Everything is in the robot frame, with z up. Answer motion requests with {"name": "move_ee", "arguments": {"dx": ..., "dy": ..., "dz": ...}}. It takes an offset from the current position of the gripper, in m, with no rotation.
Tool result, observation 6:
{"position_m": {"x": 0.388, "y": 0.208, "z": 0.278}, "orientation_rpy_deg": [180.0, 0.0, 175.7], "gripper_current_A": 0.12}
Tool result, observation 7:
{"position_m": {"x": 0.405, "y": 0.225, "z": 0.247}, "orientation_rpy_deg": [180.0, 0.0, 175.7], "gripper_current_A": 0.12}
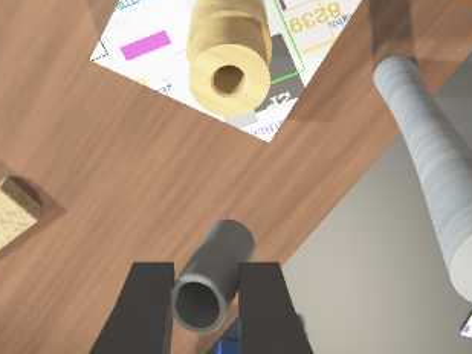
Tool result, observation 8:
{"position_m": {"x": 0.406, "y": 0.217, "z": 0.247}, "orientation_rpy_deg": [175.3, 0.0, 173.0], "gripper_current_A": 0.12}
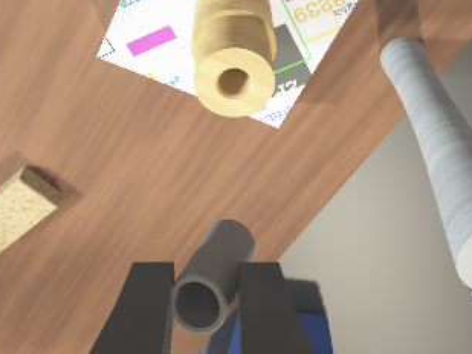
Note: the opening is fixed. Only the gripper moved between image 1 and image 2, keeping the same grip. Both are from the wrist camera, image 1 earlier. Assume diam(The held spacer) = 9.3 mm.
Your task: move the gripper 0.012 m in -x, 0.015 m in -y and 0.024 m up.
{"name": "move_ee", "arguments": {"dx": -0.012, "dy": -0.015, "dz": 0.024}}
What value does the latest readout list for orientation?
[175.3, 0.0, 173.0]
